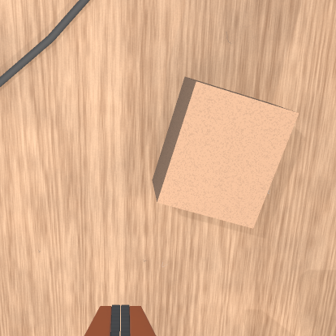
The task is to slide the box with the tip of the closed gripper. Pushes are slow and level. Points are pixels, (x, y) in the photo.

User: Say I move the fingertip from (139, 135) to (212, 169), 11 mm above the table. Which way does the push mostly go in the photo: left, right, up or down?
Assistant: right

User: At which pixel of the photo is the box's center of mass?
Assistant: (217, 150)

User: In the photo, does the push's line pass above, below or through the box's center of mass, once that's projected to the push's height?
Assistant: Below it

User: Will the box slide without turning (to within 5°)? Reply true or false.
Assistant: false
